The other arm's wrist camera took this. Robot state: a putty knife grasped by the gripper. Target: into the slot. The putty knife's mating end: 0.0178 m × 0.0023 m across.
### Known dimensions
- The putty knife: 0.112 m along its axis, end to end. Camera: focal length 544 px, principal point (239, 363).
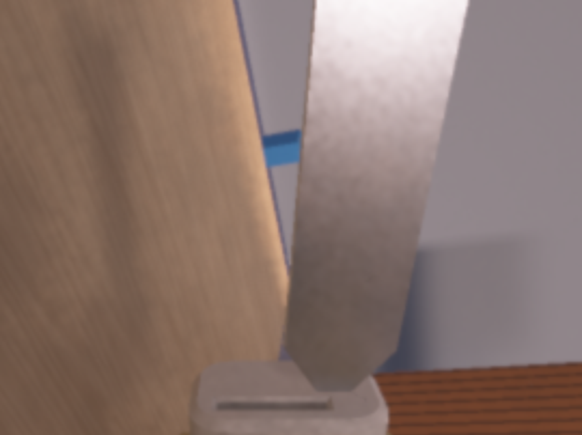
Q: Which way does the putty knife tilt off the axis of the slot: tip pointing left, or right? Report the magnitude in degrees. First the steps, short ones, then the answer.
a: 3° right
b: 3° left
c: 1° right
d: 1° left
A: Tip at (333, 389)
50 mm back along its center line: (384, 38)
If it were straight, that would be at (361, 39)
The difference has a component of 21.8 px right
At about 8.31 px/mm, that's 21.8 / 8.31 = 2.6 mm
Its back end leans asin(2.6 / 50) = 3° that way, so its tip points left
Answer: b
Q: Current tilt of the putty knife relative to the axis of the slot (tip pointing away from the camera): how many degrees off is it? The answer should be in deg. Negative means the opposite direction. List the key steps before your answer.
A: If it were straight, the putty knife would be seen about 61° from end-on
It's seen about 60° from end-on
Its back end leans 61 - 60 = 1° towards the camera, so its tip points away from the camera
Answer: +1
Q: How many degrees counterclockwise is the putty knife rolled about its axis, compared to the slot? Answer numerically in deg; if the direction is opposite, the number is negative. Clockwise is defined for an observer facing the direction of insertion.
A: +4
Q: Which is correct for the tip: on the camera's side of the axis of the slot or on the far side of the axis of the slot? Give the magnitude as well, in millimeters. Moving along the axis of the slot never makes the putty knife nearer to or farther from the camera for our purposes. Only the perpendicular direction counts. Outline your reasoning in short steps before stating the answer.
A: Tip at (333, 389), slot at (272, 403)
Gap along the axis ≈ 2.3 mm
Pushed straight in, it lands at (332, 401)
Its miss has a component of 5.0 px away from the camera
Scale that way ≈ 3.07 px/mm
Offset = 5.0 / 3.07 = 1.6 mm
Answer: Far side, 1.6 mm
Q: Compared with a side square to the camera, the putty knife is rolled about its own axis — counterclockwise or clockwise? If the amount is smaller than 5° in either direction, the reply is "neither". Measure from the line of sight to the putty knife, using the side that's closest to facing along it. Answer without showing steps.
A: Counterclockwise
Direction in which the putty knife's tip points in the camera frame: [-0.04, 0.88, 0.48]
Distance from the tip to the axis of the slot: 10.1 mm
